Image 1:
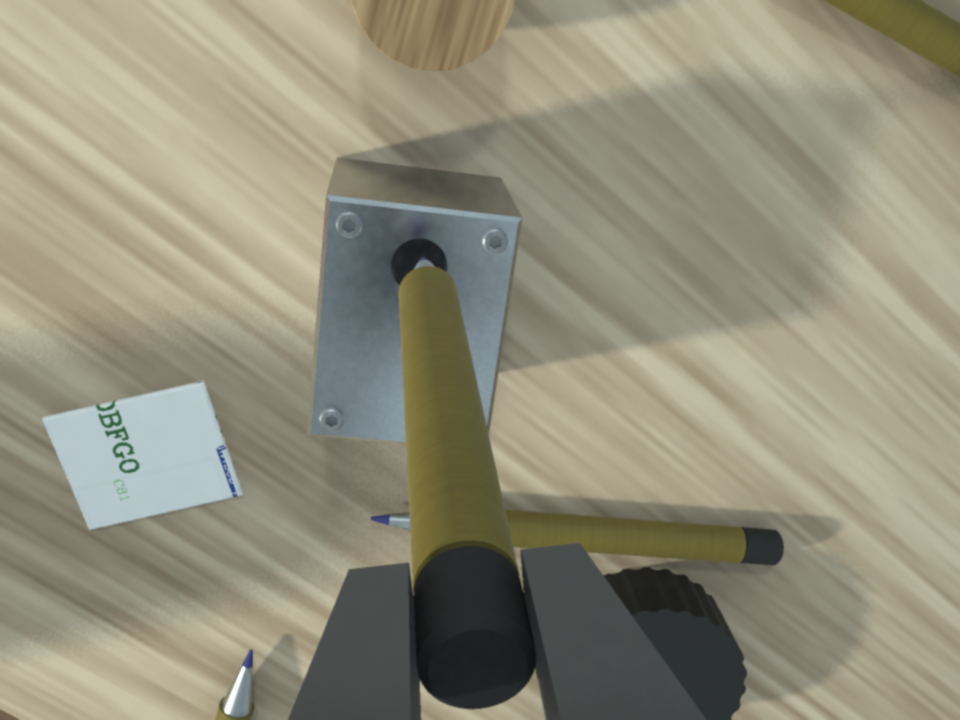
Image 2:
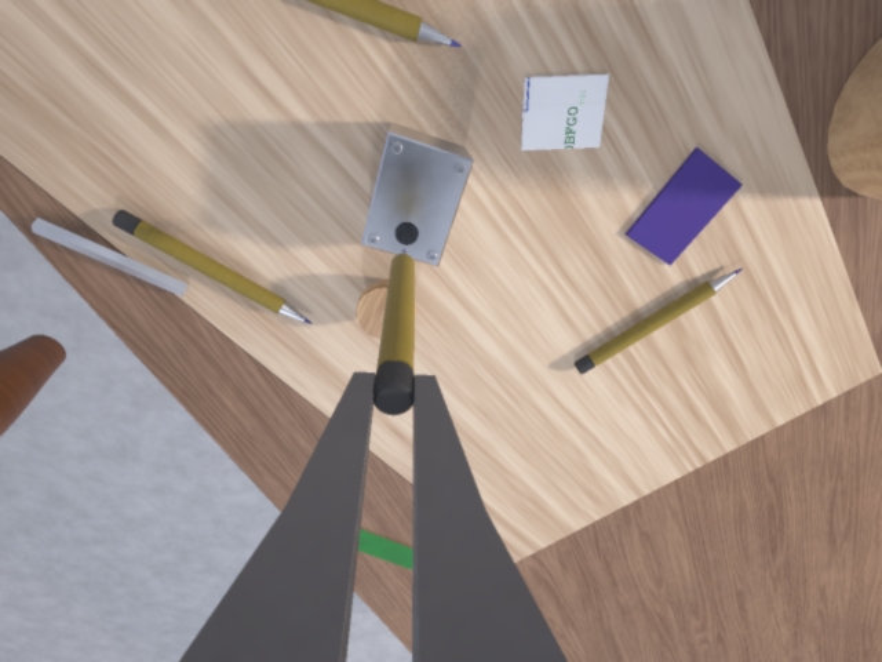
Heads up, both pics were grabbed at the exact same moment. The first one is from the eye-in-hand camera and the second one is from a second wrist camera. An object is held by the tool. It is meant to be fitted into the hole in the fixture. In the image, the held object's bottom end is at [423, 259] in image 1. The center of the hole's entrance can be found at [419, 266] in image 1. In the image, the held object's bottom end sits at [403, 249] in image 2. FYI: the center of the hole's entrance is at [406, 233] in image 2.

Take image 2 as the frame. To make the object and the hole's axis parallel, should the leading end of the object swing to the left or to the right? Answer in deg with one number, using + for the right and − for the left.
0
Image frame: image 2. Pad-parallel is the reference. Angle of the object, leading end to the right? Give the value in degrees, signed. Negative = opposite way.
1
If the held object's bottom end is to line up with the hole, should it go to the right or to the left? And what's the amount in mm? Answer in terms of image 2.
Right, 1.0 mm
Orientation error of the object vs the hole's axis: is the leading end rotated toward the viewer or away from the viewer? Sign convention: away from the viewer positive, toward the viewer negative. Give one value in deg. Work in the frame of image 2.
1
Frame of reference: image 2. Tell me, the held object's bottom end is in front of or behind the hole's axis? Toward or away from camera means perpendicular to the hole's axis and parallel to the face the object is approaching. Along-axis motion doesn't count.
Behind
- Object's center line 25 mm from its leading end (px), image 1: [428, 299]
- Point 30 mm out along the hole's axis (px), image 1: [423, 309]
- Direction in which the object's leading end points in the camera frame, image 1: [-0.09, -0.39, 0.92]
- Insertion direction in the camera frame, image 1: [-0.09, -0.37, 0.92]
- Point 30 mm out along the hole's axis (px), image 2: [405, 253]
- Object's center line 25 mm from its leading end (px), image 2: [402, 267]
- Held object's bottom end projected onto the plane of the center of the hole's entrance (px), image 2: [404, 242]
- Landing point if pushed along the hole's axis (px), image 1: [421, 244]
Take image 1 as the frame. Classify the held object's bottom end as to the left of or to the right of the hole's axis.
Right
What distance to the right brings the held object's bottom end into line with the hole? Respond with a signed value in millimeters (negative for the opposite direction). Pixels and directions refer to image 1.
-1.0
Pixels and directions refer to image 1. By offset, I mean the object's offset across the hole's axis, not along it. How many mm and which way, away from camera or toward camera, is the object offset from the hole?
4.8 mm toward the camera.
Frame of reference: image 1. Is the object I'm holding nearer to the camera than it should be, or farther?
It's nearer than it should be.
